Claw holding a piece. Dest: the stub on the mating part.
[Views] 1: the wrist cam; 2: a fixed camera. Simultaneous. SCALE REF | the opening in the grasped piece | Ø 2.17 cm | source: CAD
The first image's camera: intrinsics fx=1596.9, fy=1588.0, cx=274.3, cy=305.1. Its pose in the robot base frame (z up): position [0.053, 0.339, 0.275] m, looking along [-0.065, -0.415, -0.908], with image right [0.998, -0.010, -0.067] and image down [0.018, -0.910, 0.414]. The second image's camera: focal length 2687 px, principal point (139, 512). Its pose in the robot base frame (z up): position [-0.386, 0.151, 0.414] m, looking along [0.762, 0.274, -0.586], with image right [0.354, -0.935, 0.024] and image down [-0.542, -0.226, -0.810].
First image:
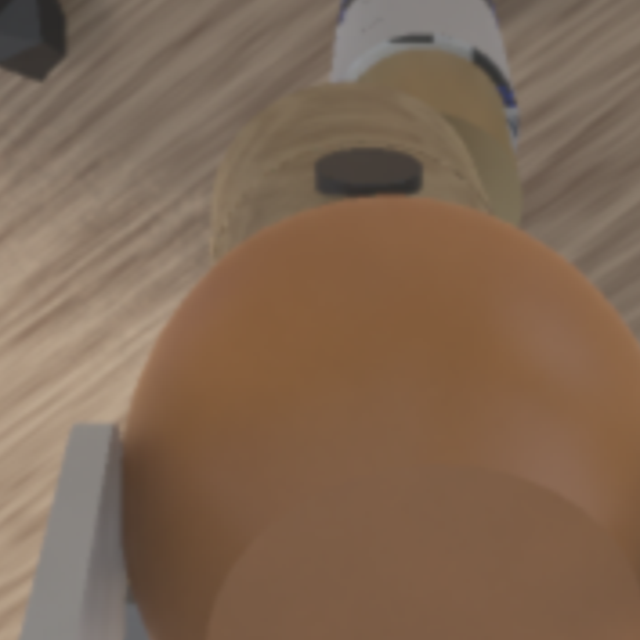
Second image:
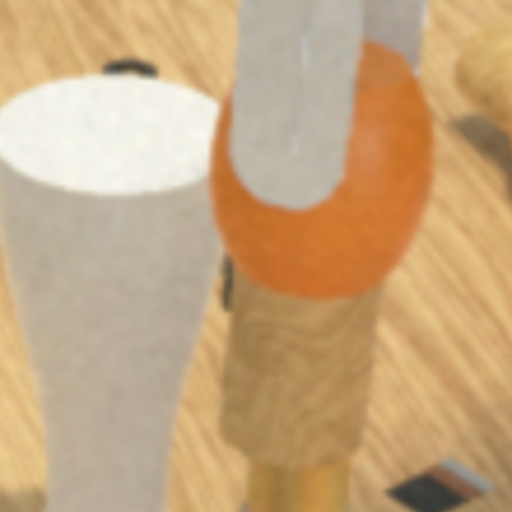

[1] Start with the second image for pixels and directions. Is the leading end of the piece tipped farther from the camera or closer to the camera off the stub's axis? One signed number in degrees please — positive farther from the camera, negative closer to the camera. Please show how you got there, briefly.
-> Leading end at (290, 432)
30 mm back along its center line: (305, 299)
If it were straight, that would be at (299, 305)
The difference has a component of 6.9 px farther from the camera
At about 2.65 px/mm, that's 6.9 / 2.65 = 2.6 mm
Its tail end leans asin(2.6 / 30) = 5° that way, so its leading end points closer to the camera
So: -5

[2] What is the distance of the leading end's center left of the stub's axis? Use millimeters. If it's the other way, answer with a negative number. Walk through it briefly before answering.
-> Leading end at (290, 432), stub at (303, 415)
Gap along the axis ≈ 1.5 mm
Pushed straight on, it lands at (290, 438)
Its miss has a component of 11.0 px left
Scale that way ≈ 4.91 px/mm
Offset = 11.0 / 4.91 = 2.2 mm
So: +2.2

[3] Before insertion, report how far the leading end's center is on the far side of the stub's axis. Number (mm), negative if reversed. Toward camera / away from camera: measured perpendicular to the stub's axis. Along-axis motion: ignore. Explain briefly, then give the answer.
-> The second image: leading end at (290, 432), stub at (303, 415)
The first image: leading end at (345, 209), stub at (426, 203)
Let g be the gap along the axis, d the offset away from the second image's camera, and s the offset to the right in the second image
s ≈ -2.2 mm
In the second image it looks -3.5 mm out along the axis: 0.83 g + 0.55 d = -3.5
In the first image it looks -9.0 mm across the axis (right is positive): 0.98 d + 0.19 s = -9.0
Solving: g = 1.6 mm, d = -8.8 mm
So: -8.8
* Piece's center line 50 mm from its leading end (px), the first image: (386, 431)
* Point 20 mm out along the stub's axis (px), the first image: (430, 274)
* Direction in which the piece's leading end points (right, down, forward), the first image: [-0.03, -0.43, 0.90]
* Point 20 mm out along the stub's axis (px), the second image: (309, 332)
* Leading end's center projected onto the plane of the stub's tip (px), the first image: (345, 204)

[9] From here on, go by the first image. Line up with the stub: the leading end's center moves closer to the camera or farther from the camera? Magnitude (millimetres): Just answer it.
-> Closer, 0.1 mm
